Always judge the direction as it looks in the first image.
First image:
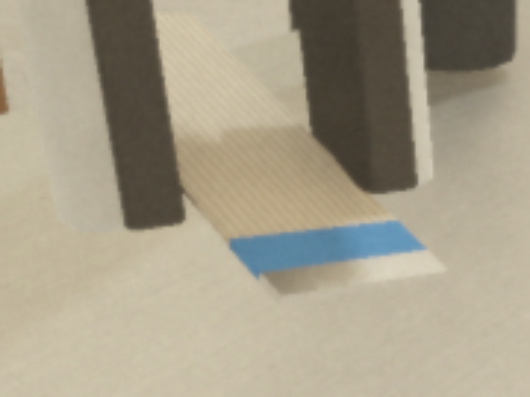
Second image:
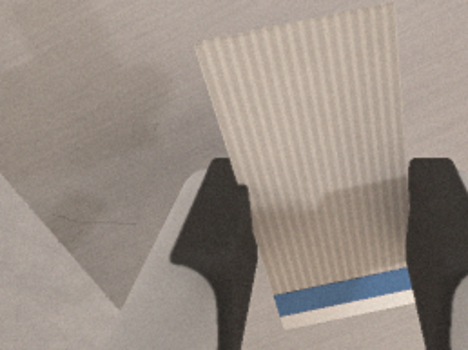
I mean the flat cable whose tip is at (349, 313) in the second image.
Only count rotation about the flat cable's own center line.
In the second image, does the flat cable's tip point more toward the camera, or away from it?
Away
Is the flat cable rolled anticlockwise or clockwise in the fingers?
Clockwise
